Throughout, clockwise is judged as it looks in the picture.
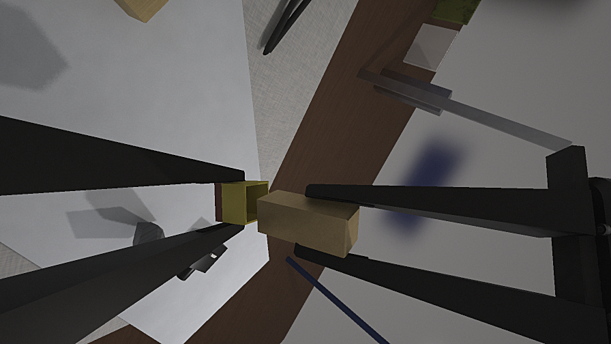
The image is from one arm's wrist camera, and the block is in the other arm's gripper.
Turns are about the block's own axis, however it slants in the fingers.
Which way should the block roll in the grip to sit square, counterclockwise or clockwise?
clockwise
